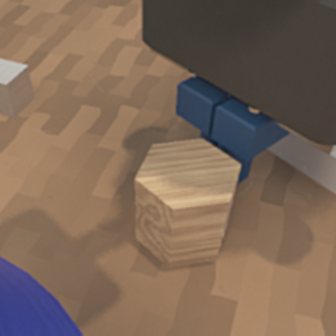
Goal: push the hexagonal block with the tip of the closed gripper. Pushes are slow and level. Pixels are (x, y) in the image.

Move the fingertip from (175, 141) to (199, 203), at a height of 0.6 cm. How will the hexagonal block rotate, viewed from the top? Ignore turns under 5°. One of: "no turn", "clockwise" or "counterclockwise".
clockwise
